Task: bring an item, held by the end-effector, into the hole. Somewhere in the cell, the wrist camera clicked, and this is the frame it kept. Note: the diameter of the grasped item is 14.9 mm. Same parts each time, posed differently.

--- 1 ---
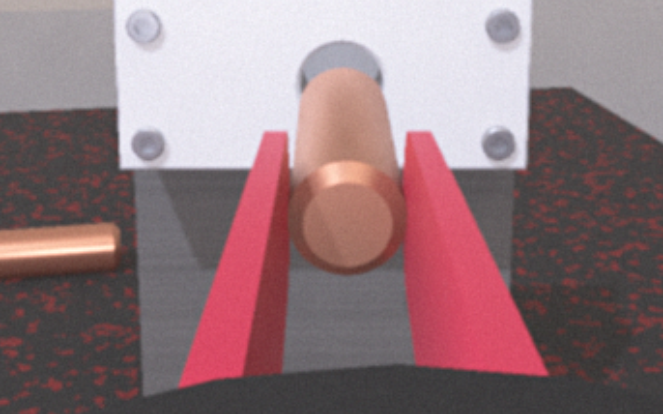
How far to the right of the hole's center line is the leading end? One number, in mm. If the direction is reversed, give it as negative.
0.0
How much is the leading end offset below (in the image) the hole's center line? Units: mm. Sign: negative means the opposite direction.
0.0

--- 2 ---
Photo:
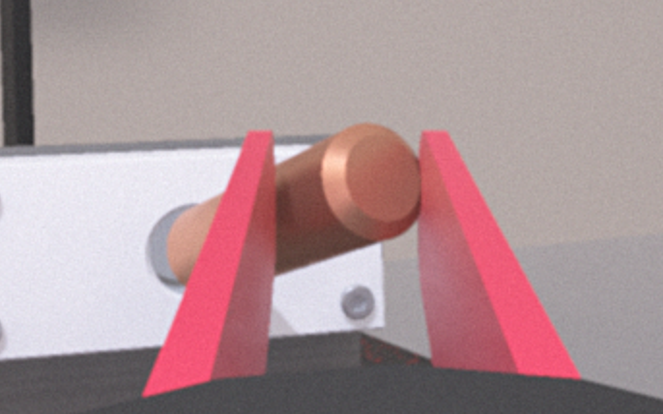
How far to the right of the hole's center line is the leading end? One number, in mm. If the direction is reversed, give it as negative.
0.0
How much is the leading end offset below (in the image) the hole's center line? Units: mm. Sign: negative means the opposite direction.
-1.7

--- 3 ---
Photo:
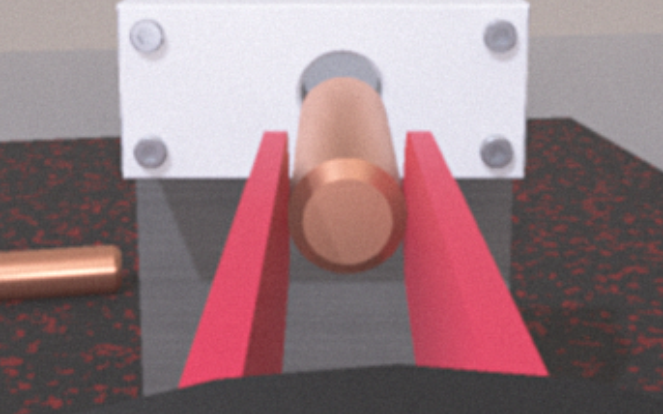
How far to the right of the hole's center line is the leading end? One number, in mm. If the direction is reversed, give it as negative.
0.0
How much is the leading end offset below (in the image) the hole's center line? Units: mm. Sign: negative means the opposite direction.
0.0

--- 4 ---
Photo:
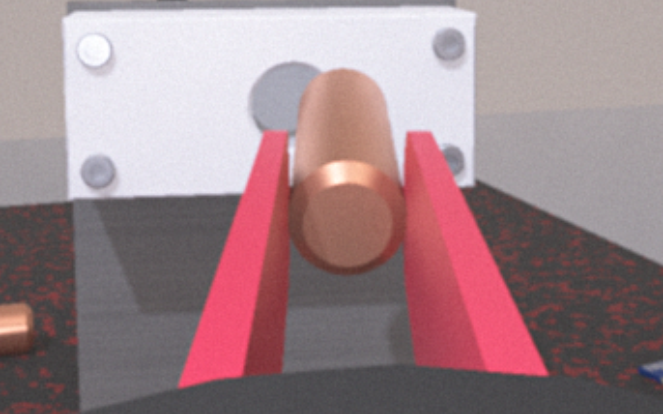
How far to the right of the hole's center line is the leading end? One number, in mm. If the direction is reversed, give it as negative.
+6.8
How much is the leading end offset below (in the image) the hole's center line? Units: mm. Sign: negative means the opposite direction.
-2.3

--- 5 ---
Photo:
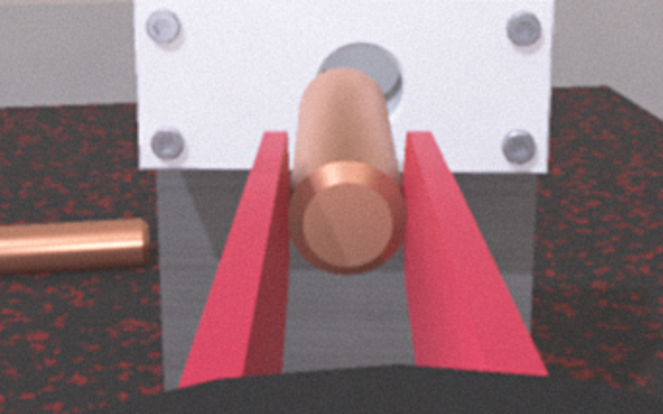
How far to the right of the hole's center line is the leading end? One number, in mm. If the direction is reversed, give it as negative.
-2.9
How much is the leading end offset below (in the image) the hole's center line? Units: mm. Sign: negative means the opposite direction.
-0.2

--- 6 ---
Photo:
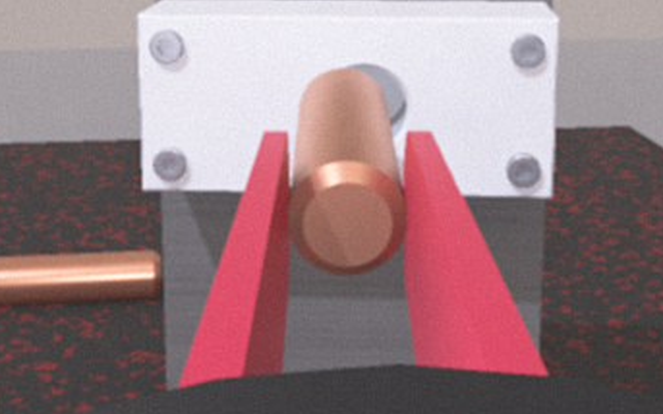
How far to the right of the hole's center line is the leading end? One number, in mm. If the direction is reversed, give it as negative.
-3.2
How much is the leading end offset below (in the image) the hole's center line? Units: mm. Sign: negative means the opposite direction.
-3.2

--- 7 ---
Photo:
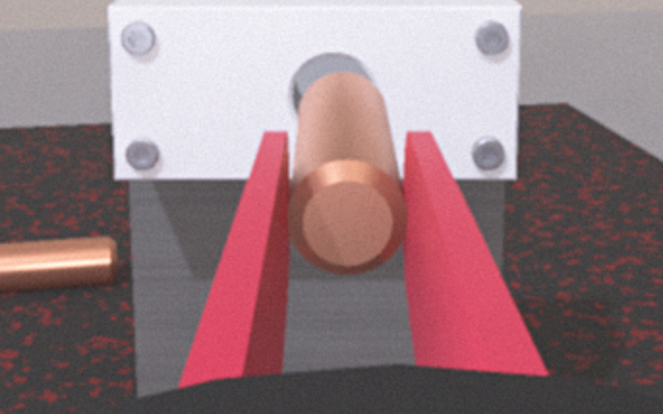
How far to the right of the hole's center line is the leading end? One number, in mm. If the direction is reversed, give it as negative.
+1.5
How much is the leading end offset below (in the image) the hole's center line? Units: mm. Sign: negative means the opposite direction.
-1.7
